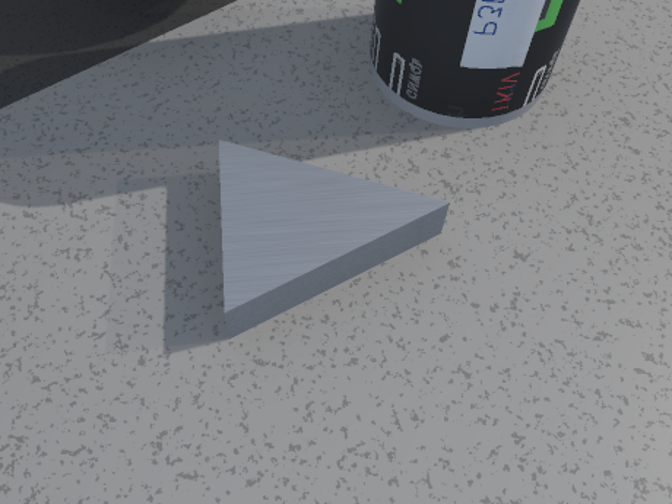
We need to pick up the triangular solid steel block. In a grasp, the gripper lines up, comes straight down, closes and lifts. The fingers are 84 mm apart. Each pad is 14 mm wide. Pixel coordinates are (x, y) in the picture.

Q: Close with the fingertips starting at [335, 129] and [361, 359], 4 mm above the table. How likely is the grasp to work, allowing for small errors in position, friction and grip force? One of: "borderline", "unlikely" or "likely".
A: likely
